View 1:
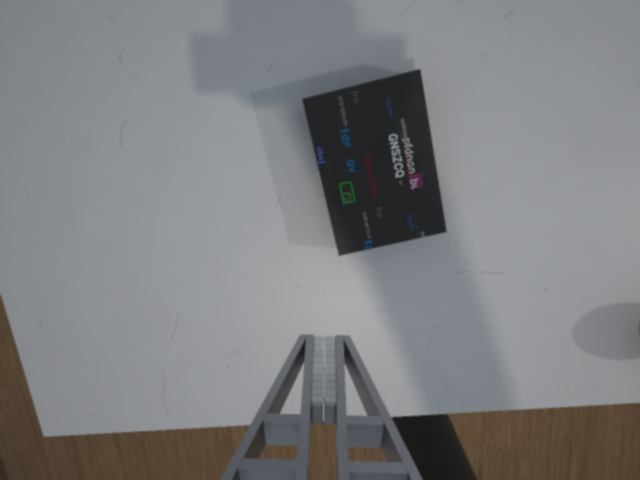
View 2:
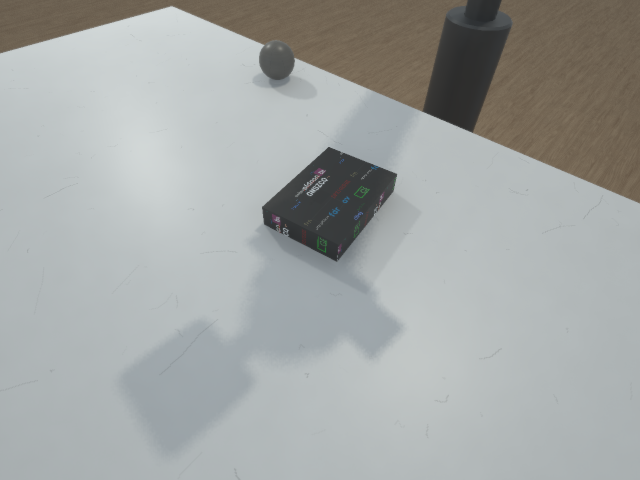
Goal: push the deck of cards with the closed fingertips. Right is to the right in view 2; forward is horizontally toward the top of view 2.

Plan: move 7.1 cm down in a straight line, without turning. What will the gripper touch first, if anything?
Nothing
